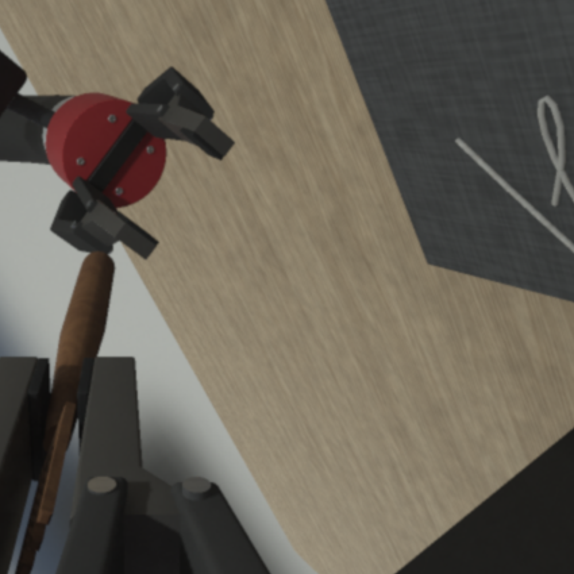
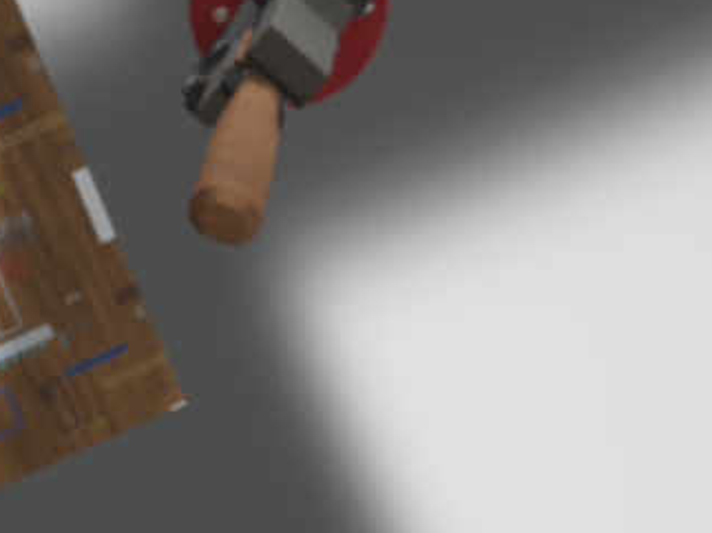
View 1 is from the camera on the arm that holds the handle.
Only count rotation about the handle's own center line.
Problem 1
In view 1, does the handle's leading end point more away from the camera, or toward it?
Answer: Away

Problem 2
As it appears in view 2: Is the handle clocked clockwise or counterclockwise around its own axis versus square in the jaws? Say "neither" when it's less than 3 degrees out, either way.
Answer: Counterclockwise
